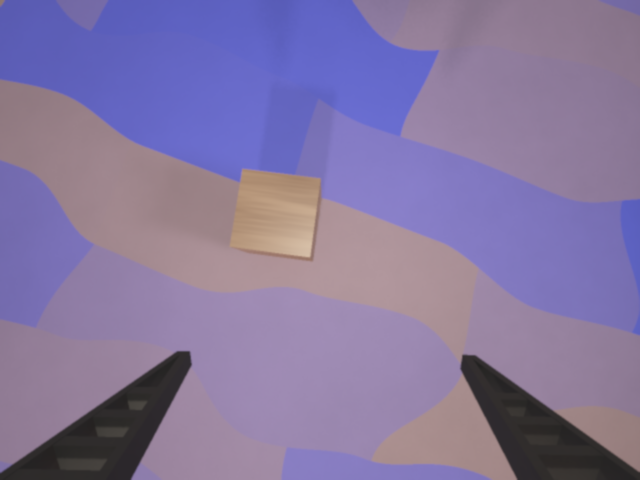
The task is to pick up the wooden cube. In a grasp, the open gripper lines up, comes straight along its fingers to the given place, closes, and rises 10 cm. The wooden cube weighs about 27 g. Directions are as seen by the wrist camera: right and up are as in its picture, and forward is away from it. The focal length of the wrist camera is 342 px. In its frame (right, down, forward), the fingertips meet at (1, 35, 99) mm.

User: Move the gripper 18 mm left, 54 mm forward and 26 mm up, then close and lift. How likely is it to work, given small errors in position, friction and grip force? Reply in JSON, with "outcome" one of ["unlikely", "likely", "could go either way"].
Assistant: {"outcome": "unlikely"}

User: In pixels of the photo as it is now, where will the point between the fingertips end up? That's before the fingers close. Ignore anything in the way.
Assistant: (282, 258)

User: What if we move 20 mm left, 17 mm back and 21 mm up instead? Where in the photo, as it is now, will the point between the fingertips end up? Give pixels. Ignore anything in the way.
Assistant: (244, 295)

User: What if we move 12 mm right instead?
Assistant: (365, 359)
